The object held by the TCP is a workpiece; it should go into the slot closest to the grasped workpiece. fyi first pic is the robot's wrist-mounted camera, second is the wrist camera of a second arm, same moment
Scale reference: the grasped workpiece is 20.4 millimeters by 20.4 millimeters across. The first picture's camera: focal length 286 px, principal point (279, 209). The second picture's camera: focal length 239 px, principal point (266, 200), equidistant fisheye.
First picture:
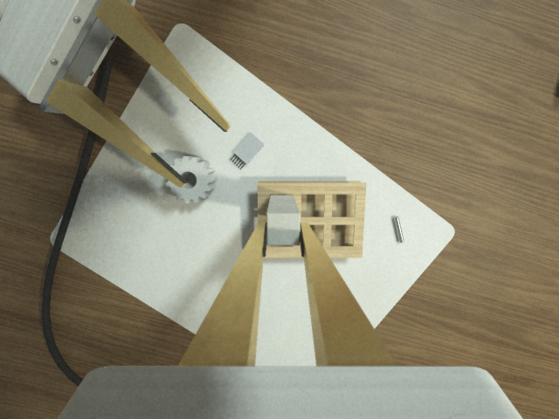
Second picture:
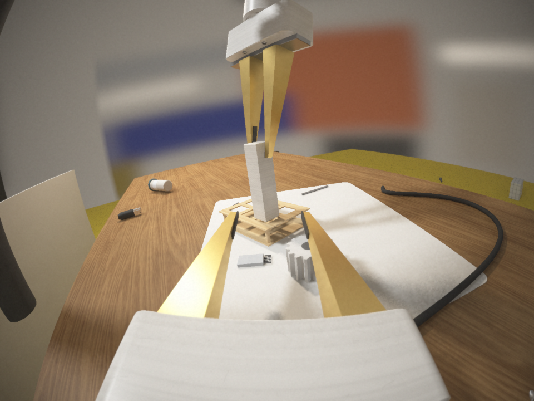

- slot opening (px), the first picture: (281, 205)
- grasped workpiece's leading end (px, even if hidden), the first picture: (282, 206)
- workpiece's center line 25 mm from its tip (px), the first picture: (282, 211)
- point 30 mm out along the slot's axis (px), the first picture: (282, 212)
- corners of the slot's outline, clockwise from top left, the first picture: (270, 194), (293, 194), (293, 217), (270, 217)
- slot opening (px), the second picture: (267, 218)
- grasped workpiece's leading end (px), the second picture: (266, 217)
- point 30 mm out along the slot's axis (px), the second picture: (263, 193)
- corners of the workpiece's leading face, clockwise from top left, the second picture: (255, 218), (267, 212), (278, 216), (266, 222)
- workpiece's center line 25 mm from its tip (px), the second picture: (264, 196)
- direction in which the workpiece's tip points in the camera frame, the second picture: [0.12, 0.94, 0.32]
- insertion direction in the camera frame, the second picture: [0.12, 0.94, 0.32]
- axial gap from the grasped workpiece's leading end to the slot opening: 1.4 mm
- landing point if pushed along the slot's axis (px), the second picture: (267, 218)
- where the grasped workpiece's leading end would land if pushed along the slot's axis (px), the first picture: (282, 205)
